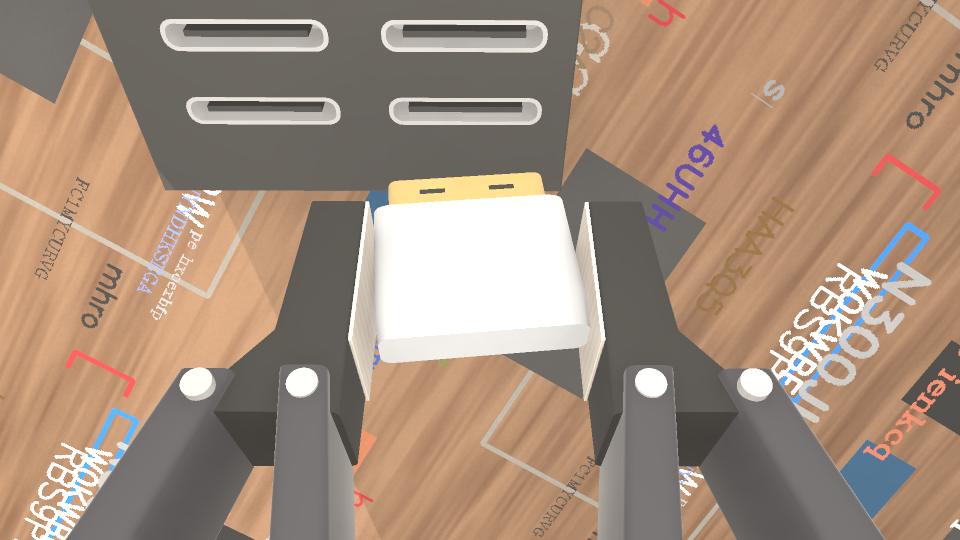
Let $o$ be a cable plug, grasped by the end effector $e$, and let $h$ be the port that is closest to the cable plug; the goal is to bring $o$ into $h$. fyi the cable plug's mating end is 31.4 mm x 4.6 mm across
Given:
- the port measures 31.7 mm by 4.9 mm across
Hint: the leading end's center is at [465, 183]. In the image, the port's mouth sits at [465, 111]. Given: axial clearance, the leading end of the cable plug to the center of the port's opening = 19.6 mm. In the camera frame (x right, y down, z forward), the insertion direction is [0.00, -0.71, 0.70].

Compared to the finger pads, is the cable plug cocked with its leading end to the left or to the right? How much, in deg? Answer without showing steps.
5.7° left

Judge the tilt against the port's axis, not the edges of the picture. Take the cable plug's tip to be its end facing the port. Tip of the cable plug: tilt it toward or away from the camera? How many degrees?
Away, 5.4°

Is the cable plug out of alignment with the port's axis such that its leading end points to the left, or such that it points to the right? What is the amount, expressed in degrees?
5.8° left

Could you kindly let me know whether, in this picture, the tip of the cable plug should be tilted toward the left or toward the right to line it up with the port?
The tip should be tilted toward the right.

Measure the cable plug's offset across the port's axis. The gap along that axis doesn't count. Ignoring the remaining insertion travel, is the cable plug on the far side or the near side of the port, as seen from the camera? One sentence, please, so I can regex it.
It is on the far side.

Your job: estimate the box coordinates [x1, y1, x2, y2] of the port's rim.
[393, 101, 536, 121]

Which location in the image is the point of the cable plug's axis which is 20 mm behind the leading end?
[474, 258]

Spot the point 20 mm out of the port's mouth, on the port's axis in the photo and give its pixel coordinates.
[464, 166]

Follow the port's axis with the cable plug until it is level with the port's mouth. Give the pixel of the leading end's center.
[466, 129]

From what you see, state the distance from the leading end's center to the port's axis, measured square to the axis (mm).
5
